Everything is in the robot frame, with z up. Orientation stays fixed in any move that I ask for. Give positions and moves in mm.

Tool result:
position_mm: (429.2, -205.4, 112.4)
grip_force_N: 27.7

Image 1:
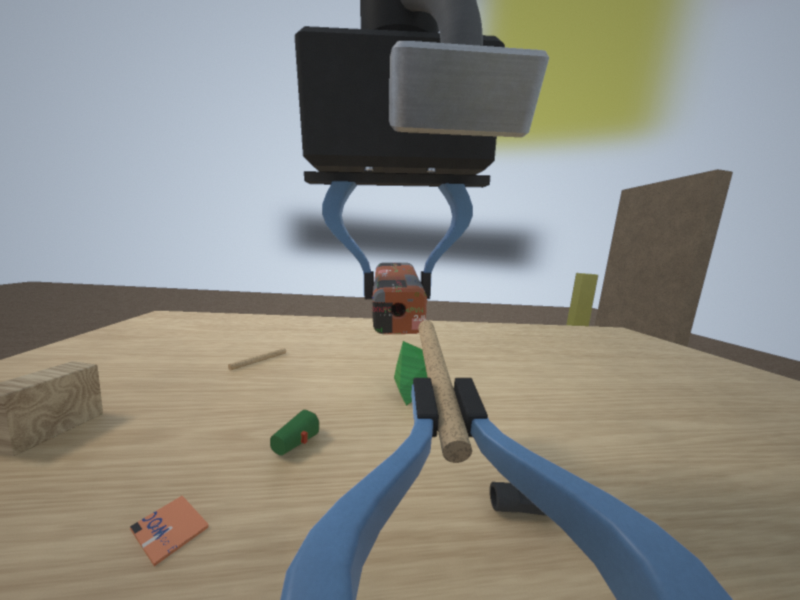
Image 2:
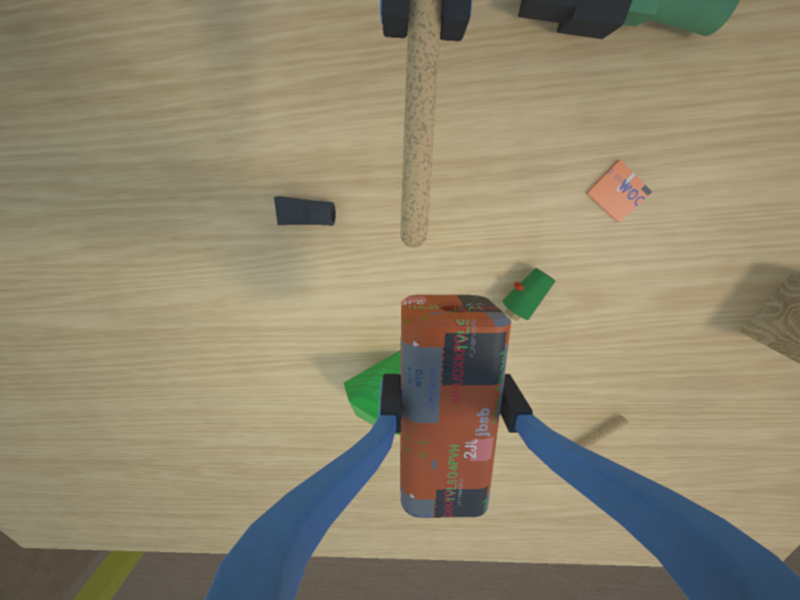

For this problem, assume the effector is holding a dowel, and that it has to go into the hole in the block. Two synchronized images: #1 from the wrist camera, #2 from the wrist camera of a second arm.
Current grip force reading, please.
27.7 N
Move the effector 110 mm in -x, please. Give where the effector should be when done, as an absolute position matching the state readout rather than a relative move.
(319.2, -205.4, 112.4)
